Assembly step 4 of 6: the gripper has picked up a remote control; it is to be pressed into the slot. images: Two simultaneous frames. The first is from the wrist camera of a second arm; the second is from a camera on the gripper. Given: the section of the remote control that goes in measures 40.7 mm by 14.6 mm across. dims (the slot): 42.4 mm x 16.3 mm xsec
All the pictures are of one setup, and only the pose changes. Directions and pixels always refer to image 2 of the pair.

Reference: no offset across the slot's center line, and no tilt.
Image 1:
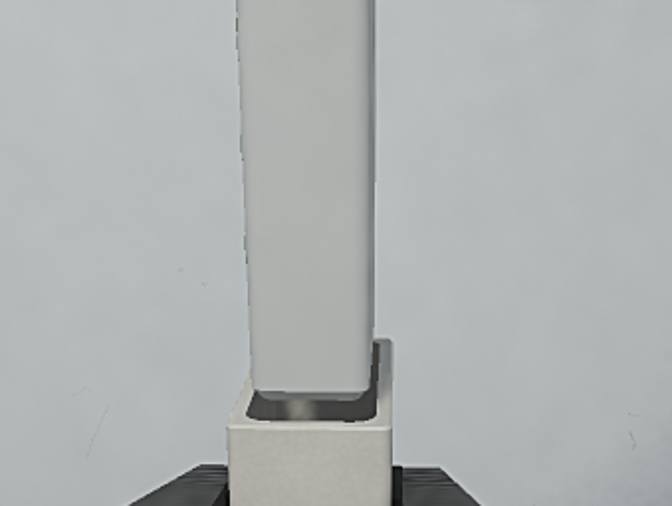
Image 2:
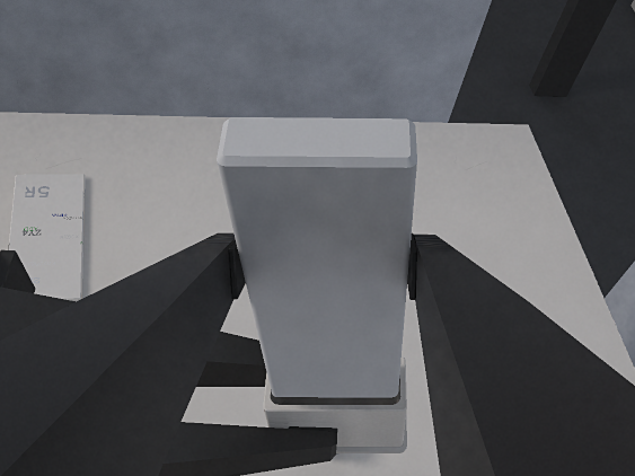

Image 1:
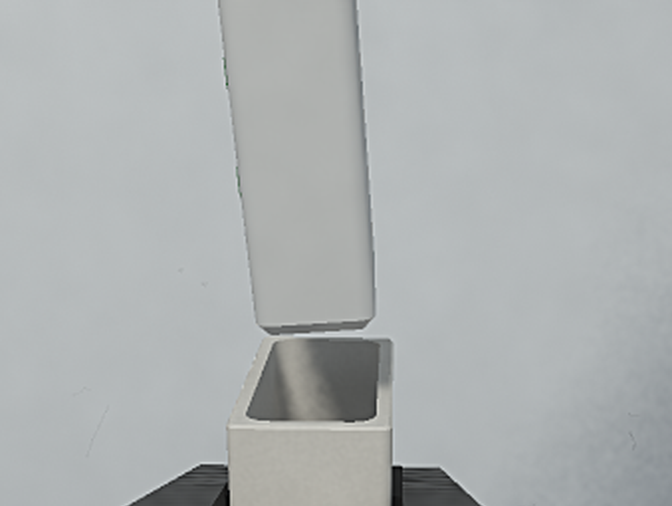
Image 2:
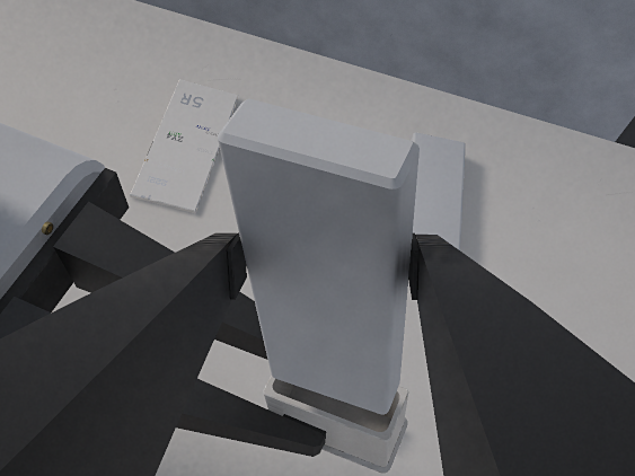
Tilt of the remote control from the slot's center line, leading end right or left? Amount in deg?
0 degrees

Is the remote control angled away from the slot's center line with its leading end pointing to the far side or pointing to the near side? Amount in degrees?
near side, 5 degrees

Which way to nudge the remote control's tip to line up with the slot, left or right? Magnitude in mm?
left, 0.1 mm

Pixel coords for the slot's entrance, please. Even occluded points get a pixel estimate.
(336, 391)

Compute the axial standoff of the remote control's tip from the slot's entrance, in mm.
11.1 mm

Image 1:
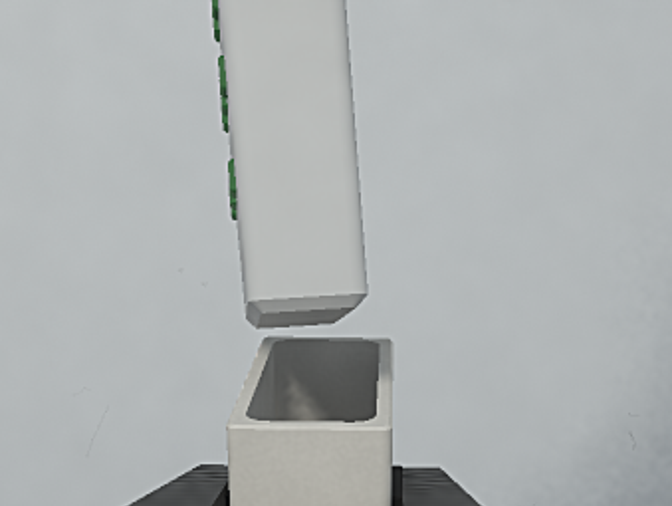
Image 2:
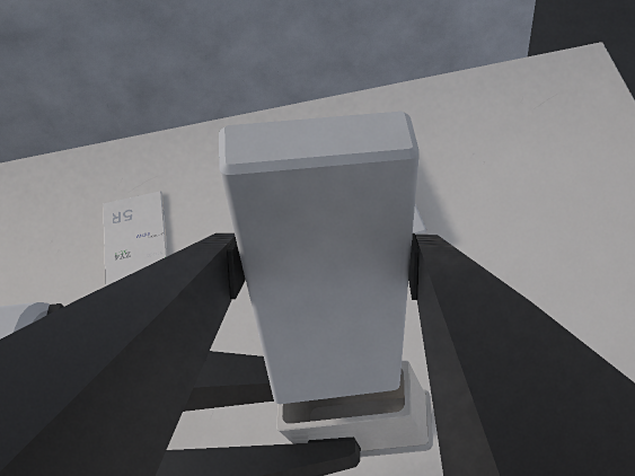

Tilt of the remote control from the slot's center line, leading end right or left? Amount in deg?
left, 15 degrees

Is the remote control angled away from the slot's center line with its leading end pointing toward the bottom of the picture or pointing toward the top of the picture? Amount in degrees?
down, 5 degrees

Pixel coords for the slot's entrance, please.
(342, 395)

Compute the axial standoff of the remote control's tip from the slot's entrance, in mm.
7.8 mm

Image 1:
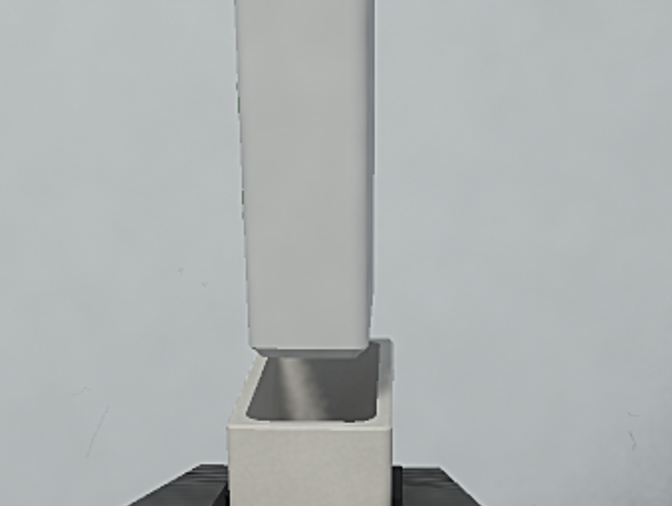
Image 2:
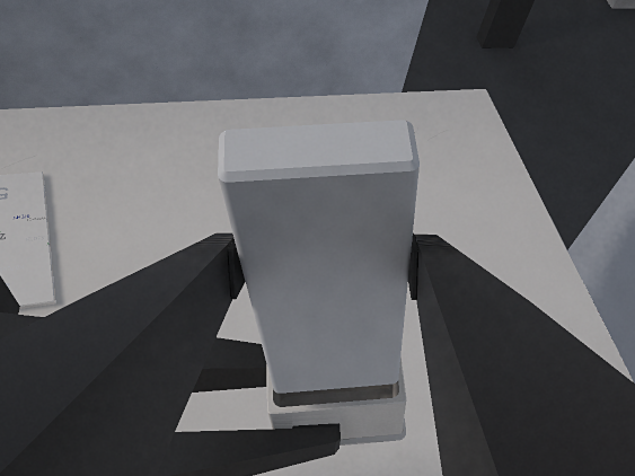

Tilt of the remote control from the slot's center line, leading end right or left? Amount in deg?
0 degrees

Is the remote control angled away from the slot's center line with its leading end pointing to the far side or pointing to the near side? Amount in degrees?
0 degrees

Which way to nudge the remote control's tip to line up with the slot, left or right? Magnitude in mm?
left, 0.1 mm

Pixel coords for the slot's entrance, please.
(335, 380)

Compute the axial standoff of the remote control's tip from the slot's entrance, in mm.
7.3 mm

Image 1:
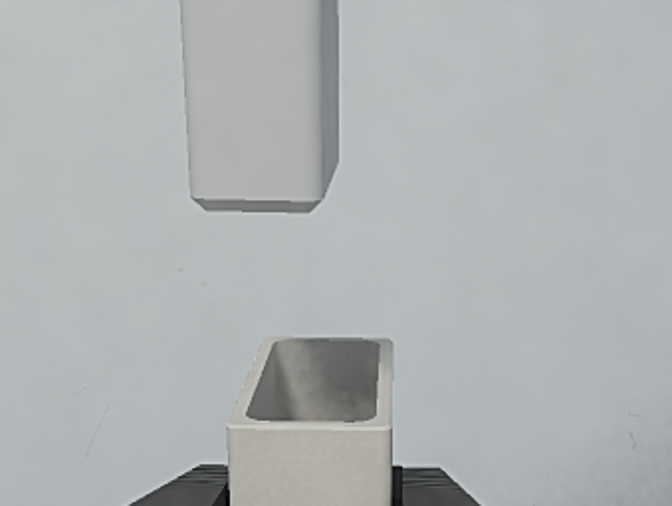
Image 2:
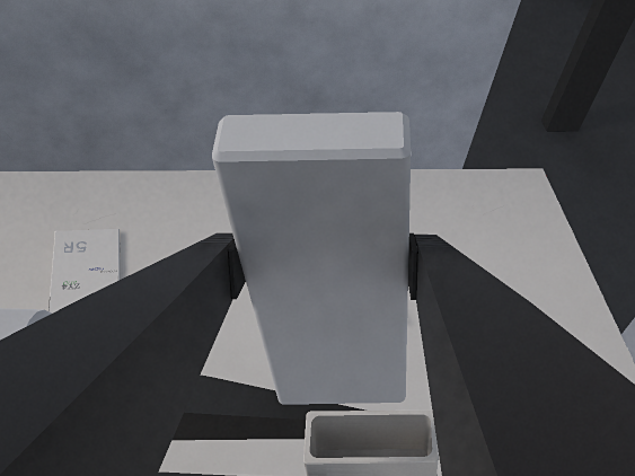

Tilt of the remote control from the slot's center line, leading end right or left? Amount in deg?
0 degrees

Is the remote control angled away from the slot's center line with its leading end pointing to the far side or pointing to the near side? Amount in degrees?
0 degrees

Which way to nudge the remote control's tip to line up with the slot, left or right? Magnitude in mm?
right, 8.2 mm

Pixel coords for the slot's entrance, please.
(370, 435)

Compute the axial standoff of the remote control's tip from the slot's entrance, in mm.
25.7 mm

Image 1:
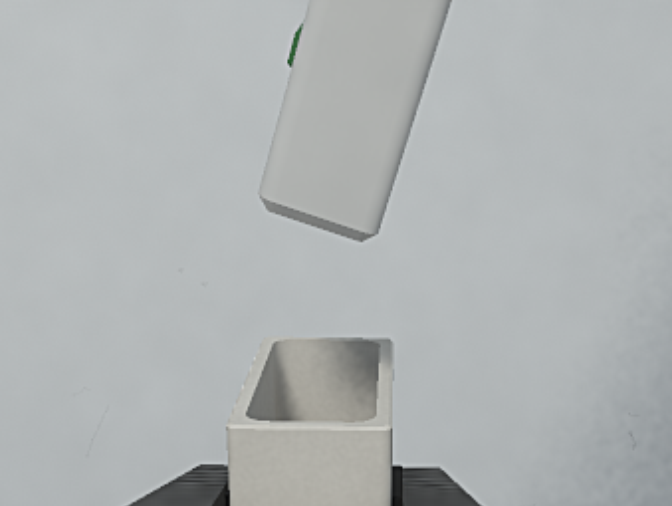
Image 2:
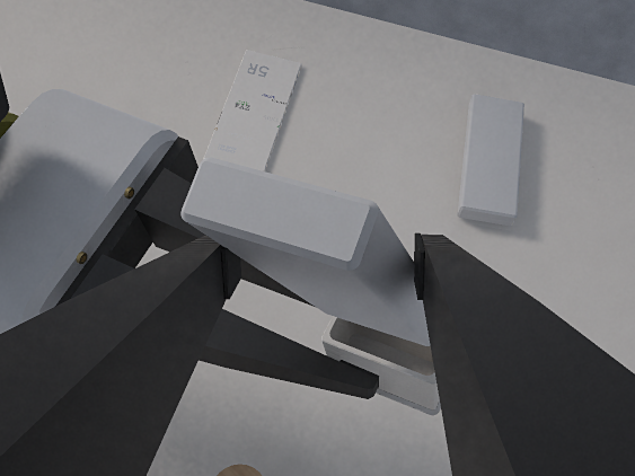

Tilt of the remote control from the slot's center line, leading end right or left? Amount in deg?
right, 11 degrees

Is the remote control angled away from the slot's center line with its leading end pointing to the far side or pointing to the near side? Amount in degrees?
far side, 14 degrees

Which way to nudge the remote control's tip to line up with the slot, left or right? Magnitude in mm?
right, 0.2 mm

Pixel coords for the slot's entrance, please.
(387, 338)

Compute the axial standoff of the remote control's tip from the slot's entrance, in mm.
23.7 mm
